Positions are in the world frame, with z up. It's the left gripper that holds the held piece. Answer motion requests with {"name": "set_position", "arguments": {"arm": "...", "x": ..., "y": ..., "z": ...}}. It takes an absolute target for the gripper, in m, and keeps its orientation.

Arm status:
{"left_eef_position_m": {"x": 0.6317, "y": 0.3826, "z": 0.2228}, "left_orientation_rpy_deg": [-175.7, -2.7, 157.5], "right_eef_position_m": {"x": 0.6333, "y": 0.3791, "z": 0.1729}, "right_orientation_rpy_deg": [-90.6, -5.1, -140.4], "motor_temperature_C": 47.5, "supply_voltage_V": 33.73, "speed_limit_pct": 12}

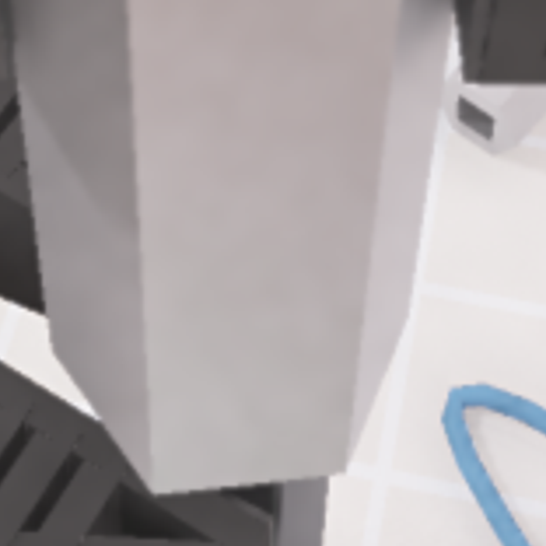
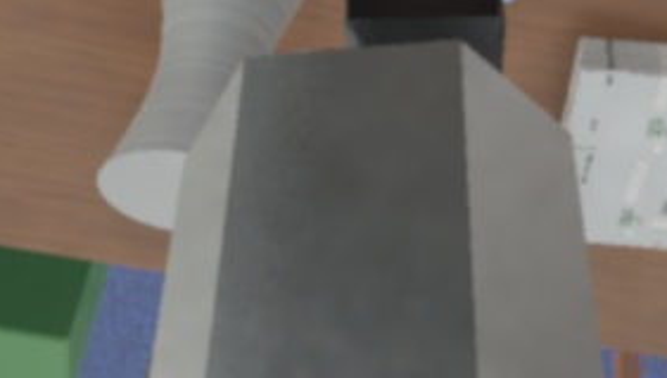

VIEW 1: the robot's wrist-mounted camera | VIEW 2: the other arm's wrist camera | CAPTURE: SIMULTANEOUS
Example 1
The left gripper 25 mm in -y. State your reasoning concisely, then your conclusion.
Now at {"x": 0.6317, "y": 0.3826, "z": 0.2228}
Move by {"x": 0.0000, "y": -0.0250, "z": 0.0000}
x: 0.6317 + 0.0000 = 0.6317
y: 0.3826 - 0.0250 = 0.3576
z: 0.2228 + 0.0000 = 0.2228
Answer: {"name": "set_position", "arguments": {"arm": "left", "x": 0.6317, "y": 0.3576, "z": 0.2228}}
